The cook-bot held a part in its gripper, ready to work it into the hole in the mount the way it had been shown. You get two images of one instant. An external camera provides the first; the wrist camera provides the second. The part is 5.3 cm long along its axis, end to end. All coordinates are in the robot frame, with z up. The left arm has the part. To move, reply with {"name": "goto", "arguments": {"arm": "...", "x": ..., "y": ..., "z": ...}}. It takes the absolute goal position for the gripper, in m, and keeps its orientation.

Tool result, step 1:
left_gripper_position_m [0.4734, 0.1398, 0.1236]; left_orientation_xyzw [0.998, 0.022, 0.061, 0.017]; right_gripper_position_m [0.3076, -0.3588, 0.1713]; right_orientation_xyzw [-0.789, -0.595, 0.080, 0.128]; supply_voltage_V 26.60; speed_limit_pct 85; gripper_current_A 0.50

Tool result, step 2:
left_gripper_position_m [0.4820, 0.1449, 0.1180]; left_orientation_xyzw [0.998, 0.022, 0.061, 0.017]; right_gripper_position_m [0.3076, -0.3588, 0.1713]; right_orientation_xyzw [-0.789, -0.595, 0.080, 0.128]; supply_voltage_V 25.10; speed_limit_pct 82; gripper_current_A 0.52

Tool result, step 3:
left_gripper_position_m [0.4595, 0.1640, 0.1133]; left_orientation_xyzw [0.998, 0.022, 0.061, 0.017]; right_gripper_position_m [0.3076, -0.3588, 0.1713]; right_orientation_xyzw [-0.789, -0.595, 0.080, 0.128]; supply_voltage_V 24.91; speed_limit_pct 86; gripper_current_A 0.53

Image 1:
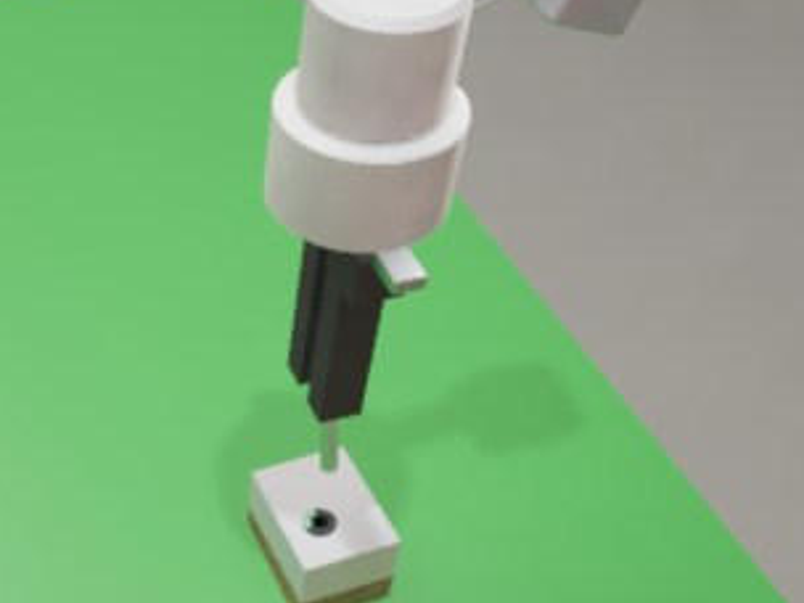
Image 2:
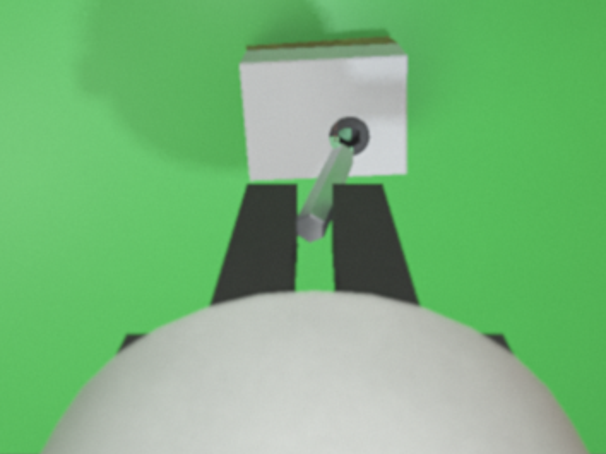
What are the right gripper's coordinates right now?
[0.3076, -0.3588, 0.1713]
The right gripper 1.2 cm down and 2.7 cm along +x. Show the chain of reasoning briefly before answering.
Now at [0.3076, -0.3588, 0.1713]
Move by [0.0270, 0.0000, -0.0120]
x: 0.3076 + 0.0270 = 0.3346
y: -0.3588 + 0.0000 = -0.3588
z: 0.1713 - 0.0120 = 0.1593
So: {"name": "goto", "arguments": {"arm": "right", "x": 0.3346, "y": -0.3588, "z": 0.1593}}
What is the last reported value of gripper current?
0.53 A
